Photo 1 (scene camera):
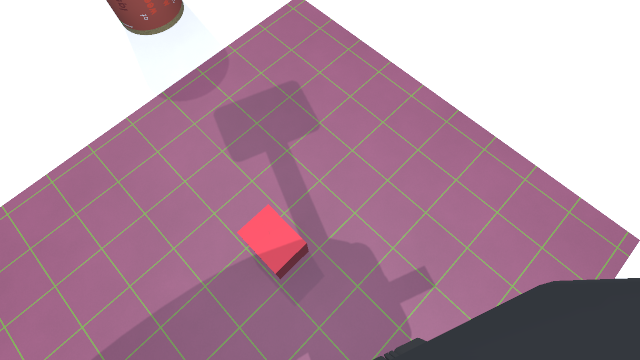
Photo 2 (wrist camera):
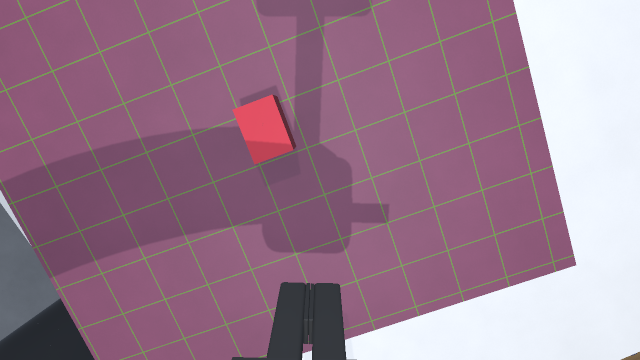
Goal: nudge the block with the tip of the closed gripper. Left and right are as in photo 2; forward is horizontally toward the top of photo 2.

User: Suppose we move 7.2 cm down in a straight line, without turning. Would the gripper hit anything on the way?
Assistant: Yes
